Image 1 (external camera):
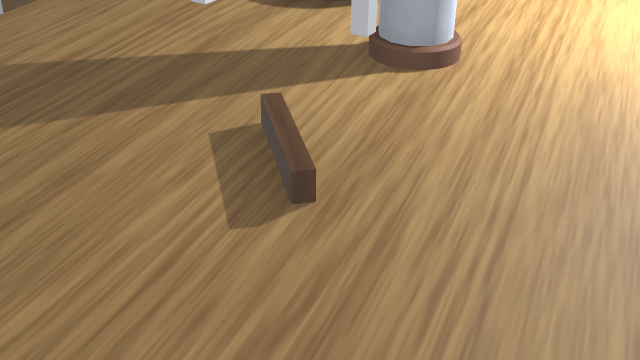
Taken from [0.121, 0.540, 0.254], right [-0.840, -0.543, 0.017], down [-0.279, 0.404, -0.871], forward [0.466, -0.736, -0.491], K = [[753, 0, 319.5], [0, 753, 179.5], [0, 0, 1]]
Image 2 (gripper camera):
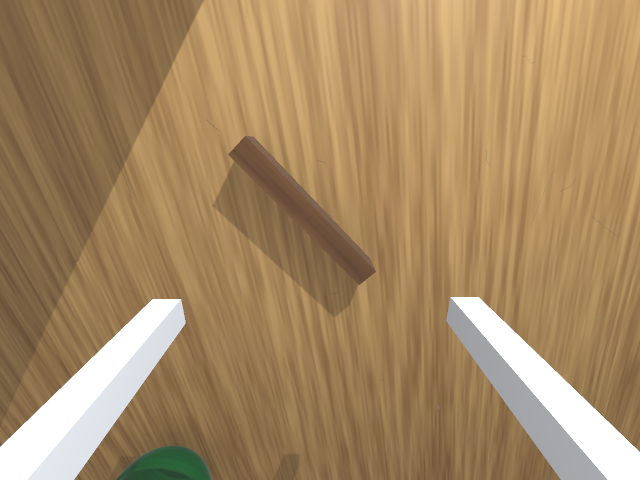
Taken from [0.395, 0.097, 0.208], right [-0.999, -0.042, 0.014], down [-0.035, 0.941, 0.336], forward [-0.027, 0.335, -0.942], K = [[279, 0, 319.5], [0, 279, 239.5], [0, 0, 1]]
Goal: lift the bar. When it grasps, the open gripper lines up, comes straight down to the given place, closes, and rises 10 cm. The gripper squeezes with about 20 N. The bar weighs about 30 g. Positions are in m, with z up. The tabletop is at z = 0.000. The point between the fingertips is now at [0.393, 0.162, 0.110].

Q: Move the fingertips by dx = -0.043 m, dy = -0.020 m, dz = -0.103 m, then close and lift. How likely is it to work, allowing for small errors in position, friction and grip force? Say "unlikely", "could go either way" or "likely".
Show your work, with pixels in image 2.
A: Open fingertips: [302, 208] and [448, 208]
Their height above the table: 0.007 m
Way in: a finger hits the bar at [301, 221].
Answer: unlikely

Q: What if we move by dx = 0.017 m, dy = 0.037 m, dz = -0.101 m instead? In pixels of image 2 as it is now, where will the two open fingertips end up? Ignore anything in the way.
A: [224, 277] and [360, 276]

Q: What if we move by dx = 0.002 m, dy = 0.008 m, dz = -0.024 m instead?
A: [202, 296] and [418, 294]

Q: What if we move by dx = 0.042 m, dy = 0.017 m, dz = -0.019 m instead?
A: [119, 316] and [340, 314]

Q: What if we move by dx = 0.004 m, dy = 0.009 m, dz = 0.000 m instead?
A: [177, 328] and [435, 326]

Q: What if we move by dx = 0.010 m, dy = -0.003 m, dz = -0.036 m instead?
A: [193, 265] and [399, 264]

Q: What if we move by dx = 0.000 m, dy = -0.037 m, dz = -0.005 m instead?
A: [177, 218] and [461, 217]

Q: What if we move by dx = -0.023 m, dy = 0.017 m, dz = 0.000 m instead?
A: [243, 346] and [492, 344]

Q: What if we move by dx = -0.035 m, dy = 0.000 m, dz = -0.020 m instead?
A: [276, 289] and [501, 287]
